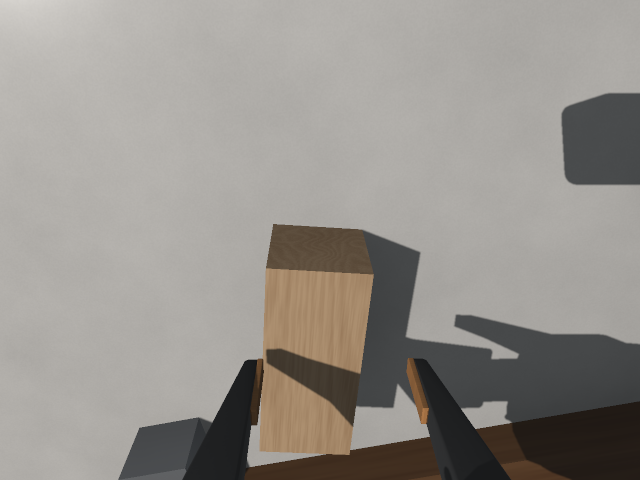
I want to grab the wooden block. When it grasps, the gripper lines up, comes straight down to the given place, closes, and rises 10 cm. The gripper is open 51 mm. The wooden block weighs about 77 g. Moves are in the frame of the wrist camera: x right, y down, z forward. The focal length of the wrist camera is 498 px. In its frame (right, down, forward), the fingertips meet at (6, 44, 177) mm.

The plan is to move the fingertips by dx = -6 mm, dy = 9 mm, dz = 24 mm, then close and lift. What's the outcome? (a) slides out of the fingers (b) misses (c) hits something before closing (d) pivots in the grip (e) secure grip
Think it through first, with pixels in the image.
Open fingertips: (254, 371) and (381, 371)
Their height above the table: 31 mm
Way in: clear.
The fingers overlap it by 9 mm from their tips.
Width at the pads: 37 mm
Once gripped, the pads press on it head-on.
Weight: about 77 g
Center of mass: (311, 339), 8 mm horizontally from the middle of where it's gripped
The pads can hold that.
Answer: e
